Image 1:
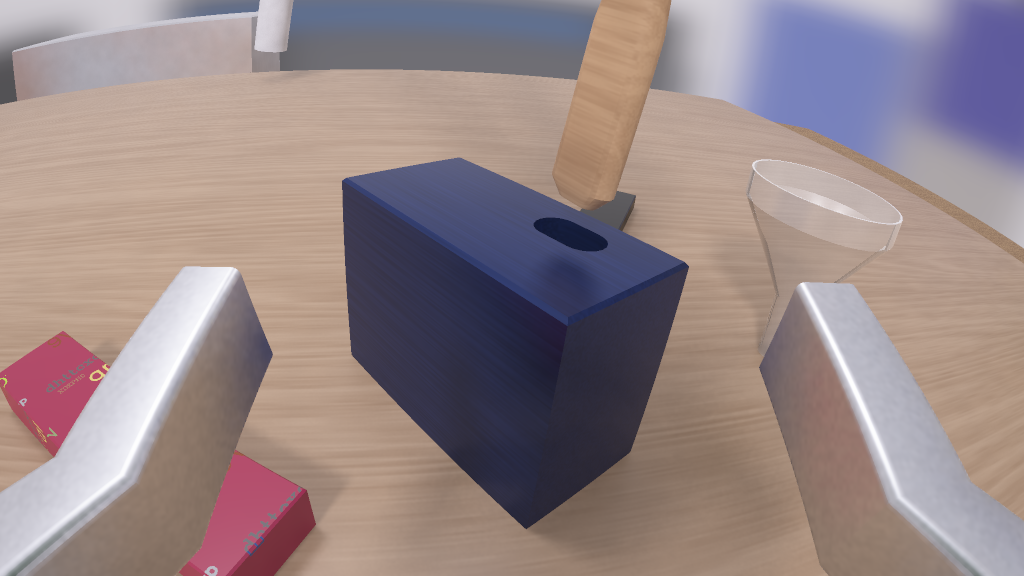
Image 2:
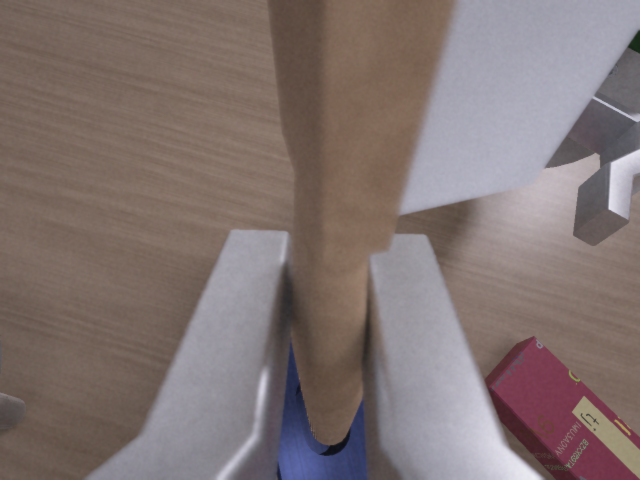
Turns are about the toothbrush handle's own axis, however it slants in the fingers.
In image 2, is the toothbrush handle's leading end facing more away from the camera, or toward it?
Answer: Away
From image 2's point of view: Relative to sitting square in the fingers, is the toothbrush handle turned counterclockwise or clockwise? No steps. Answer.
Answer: Counterclockwise
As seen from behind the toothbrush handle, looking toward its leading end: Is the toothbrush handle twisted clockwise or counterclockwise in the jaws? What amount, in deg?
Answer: 16.9 deg counterclockwise
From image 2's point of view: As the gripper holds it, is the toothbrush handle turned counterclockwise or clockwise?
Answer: Counterclockwise
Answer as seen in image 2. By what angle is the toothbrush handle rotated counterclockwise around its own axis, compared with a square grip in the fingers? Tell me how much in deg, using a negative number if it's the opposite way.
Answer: 16.9
